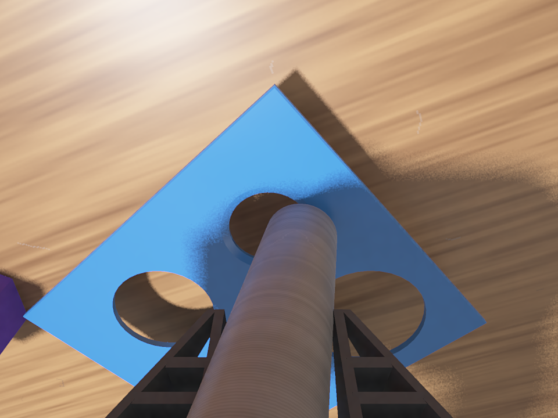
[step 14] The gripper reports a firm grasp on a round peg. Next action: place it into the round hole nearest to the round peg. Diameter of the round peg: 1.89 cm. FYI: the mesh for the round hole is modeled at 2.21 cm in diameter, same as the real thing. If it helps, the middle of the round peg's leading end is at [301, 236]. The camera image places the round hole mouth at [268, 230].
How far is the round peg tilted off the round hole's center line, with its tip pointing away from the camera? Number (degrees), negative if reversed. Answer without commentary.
7.1
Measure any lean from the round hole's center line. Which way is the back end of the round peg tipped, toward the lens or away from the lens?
Toward the lens
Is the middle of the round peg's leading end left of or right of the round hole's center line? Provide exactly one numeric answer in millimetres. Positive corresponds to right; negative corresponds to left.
8.6
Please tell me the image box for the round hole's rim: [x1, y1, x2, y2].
[228, 194, 309, 262]
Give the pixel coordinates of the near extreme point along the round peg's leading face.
[301, 203]
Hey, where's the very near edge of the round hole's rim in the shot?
[267, 194]
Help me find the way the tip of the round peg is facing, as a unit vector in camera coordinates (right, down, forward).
[0.15, -0.37, 0.92]
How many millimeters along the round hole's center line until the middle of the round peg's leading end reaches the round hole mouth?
3.3 mm
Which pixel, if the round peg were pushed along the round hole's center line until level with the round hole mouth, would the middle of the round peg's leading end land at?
[300, 230]
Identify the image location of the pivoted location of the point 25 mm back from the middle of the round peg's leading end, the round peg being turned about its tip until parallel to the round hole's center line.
[306, 300]
